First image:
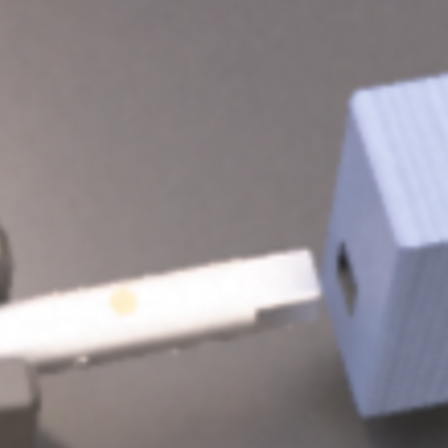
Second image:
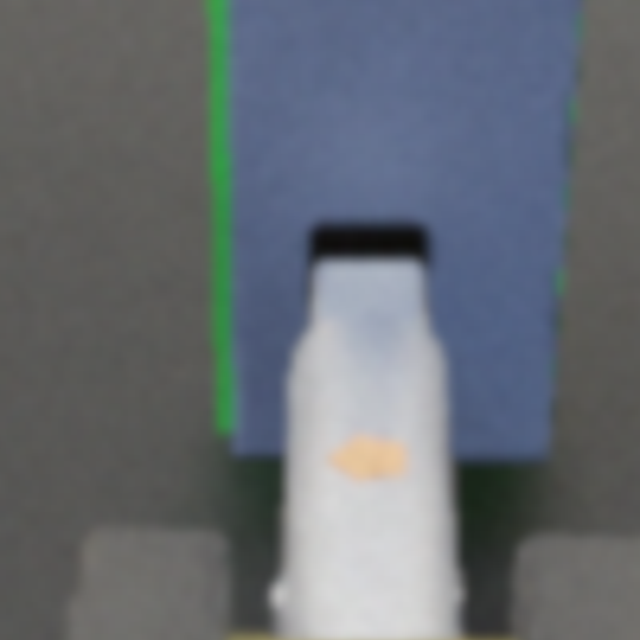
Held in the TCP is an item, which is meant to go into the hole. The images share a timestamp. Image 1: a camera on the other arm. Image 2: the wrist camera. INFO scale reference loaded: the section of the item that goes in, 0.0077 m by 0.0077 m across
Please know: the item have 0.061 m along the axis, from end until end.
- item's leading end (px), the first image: (312, 285)
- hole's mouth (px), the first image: (346, 279)
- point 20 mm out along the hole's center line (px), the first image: (205, 305)
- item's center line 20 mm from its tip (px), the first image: (171, 312)
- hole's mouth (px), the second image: (368, 275)
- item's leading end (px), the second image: (368, 309)
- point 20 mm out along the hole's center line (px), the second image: (368, 425)
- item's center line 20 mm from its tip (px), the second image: (368, 466)
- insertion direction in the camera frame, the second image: [0.02, -0.56, 0.83]
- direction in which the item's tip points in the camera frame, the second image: [0.02, -0.56, 0.83]
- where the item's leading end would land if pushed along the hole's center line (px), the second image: (368, 275)
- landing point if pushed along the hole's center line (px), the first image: (346, 279)
